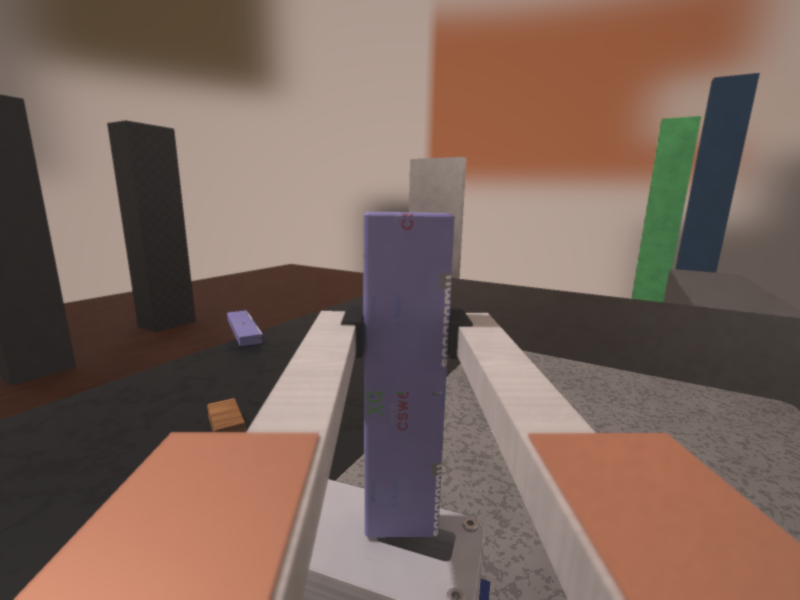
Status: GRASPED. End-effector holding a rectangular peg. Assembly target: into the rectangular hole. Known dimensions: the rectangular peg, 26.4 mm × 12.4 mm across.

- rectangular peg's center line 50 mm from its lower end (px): (404, 401)
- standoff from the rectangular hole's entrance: 1.2 mm
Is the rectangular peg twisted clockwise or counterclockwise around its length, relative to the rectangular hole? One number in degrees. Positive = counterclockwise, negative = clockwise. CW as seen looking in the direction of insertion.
20
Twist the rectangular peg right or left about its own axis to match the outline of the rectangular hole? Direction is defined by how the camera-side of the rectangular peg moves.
left
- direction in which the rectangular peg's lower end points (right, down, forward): [-0.02, 0.97, 0.24]
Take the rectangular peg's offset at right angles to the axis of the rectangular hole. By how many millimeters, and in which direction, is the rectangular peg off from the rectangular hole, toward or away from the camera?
3.9 mm away from the camera
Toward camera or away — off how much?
3.9 mm away from the camera.
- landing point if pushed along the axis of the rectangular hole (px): (401, 527)
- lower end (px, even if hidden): (401, 524)
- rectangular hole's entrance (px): (416, 537)
